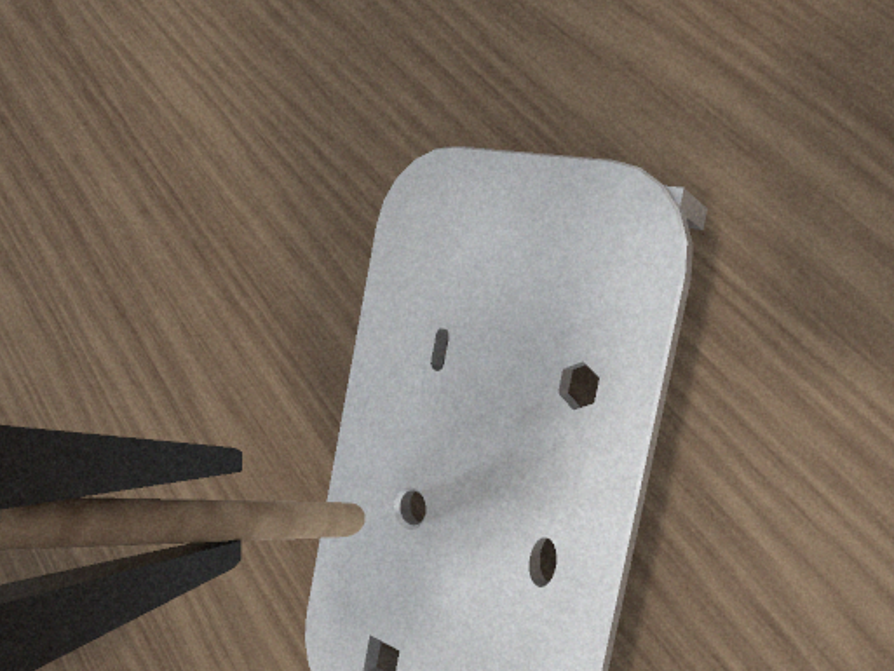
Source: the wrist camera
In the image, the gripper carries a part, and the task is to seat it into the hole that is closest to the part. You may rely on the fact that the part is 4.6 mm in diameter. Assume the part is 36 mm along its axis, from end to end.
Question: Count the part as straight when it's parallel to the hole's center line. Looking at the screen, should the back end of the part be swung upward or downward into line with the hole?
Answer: downward
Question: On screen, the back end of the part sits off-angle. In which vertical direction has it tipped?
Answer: Up
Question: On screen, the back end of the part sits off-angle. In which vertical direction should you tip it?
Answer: Down
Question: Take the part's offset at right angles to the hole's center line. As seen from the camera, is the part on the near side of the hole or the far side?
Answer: far
